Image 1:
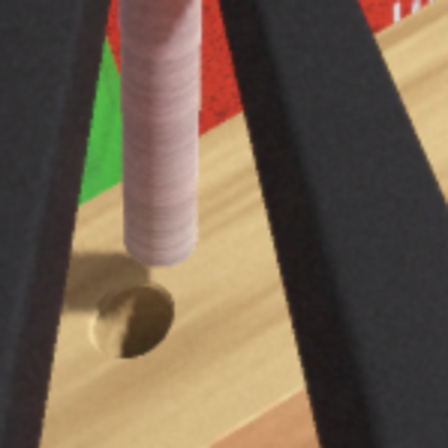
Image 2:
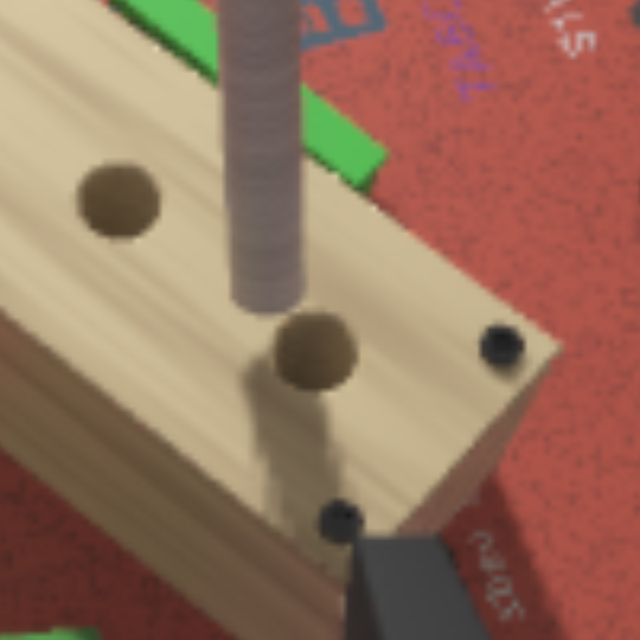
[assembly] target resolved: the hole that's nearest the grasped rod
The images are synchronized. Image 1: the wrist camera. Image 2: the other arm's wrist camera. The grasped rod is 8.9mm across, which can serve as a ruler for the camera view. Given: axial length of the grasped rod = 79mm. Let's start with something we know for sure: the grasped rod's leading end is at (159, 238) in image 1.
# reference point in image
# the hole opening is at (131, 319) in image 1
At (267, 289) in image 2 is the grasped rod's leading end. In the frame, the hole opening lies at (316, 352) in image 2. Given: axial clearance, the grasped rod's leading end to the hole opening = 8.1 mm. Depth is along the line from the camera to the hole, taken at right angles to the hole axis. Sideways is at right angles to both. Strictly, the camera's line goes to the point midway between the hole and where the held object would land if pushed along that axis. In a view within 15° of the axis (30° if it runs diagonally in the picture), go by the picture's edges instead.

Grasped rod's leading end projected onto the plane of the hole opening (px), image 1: (180, 278)
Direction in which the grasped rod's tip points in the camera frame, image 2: [0.13, 0.62, 0.78]

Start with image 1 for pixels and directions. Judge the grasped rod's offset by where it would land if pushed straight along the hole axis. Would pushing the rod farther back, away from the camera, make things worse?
Yes

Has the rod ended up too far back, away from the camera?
Yes

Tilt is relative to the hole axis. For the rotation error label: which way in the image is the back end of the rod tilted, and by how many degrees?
Right, 18°

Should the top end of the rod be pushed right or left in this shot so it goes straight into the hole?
Left.
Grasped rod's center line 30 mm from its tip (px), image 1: (160, 59)
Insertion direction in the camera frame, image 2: [-0.02, 0.37, 0.93]
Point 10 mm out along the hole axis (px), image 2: (330, 312)
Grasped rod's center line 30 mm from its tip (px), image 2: (260, 89)
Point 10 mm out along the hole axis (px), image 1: (103, 270)
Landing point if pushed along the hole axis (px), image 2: (258, 322)
